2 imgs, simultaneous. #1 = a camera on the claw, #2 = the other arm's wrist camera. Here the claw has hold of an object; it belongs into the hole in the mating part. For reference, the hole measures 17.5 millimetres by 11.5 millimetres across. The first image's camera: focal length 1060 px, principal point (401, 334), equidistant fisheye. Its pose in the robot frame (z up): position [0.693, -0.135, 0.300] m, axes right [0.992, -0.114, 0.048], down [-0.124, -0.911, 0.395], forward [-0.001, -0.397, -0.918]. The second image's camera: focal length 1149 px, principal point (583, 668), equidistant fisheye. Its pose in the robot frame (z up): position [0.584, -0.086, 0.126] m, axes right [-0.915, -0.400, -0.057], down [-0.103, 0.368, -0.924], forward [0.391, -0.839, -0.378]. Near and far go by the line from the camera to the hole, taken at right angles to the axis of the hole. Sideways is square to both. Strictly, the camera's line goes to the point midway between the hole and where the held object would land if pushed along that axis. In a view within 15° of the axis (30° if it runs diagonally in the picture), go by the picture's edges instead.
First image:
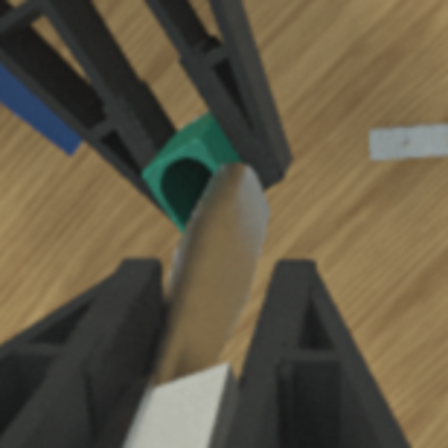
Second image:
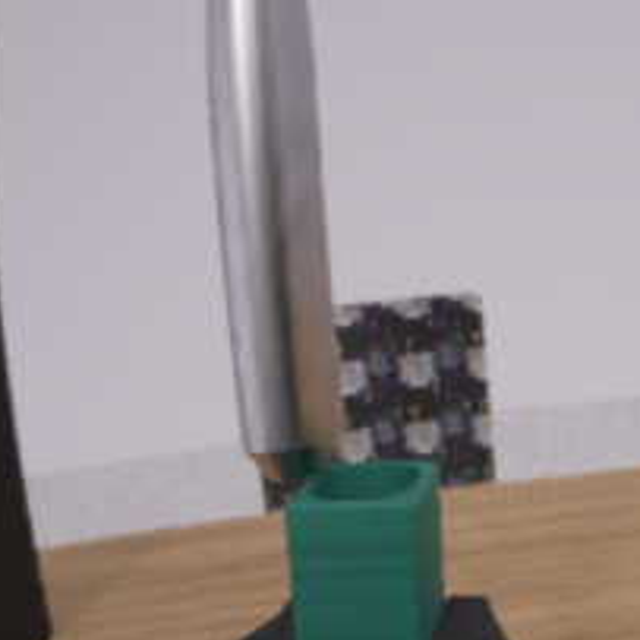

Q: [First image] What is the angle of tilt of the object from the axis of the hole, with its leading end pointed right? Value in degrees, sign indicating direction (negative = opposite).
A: -1
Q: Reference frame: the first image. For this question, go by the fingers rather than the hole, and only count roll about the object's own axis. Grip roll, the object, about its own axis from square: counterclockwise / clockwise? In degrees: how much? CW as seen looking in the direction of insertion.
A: 21 degrees counterclockwise
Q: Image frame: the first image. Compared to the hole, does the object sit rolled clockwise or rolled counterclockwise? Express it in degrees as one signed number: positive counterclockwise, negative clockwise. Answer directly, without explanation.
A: -11
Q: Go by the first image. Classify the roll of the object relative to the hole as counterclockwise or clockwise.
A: Clockwise
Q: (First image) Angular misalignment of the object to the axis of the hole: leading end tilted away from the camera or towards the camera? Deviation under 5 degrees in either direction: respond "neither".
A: neither
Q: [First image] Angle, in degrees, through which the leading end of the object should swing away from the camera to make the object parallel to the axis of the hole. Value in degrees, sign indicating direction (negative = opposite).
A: -3
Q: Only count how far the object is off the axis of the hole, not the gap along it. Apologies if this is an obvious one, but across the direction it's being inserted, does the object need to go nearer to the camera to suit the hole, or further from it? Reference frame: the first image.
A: further
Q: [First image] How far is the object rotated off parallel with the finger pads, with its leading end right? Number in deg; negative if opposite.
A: -2
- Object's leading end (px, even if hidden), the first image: (242, 194)
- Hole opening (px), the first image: (196, 198)
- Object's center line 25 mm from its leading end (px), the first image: (228, 232)
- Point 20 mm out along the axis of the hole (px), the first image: (176, 231)
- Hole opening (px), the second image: (365, 480)
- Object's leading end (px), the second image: (299, 471)
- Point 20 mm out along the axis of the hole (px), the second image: (357, 297)
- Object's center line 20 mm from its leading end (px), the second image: (280, 296)
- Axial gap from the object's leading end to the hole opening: 0 mm
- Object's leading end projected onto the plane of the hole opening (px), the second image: (299, 474)
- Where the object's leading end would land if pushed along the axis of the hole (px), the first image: (243, 193)
